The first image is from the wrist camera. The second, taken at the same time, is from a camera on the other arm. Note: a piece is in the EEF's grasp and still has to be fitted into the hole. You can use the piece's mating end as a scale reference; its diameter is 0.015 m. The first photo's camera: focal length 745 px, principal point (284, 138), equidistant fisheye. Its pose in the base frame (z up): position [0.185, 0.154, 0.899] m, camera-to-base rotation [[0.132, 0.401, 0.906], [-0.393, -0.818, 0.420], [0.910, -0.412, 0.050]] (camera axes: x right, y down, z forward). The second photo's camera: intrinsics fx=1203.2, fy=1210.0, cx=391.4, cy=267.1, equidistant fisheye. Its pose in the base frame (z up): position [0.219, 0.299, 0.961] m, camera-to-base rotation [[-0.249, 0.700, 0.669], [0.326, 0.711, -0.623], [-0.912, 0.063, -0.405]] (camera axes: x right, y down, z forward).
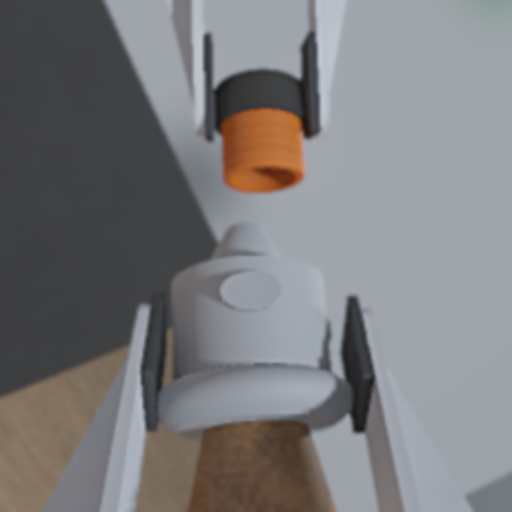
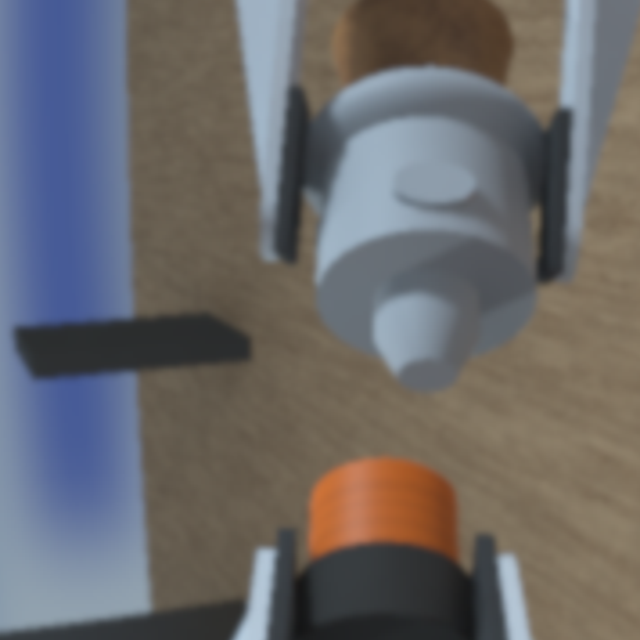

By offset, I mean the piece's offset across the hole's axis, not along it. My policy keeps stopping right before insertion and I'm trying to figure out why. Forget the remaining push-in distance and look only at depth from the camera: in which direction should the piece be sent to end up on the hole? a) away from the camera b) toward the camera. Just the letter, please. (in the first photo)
a

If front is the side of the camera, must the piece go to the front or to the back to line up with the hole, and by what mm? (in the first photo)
To the back, 8.7 mm.

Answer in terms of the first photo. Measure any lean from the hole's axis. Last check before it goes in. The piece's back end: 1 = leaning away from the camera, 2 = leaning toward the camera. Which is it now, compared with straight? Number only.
2

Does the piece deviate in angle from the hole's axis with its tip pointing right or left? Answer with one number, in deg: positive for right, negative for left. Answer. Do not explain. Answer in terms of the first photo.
0
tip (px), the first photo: (244, 231)
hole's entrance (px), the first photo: (264, 180)
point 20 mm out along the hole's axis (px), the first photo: (268, 262)
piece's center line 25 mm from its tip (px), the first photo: (250, 341)
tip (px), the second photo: (427, 375)
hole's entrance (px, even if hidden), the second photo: (384, 500)
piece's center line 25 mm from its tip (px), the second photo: (425, 235)
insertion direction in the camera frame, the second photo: [0.00, 0.69, -0.72]
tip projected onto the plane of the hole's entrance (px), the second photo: (429, 463)
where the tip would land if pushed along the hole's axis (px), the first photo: (241, 167)

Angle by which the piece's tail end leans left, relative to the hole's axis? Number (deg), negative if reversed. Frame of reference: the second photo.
-1

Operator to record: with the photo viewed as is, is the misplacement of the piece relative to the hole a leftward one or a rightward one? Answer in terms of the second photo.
Rightward

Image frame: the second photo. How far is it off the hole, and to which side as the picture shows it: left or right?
6.0 mm to the right
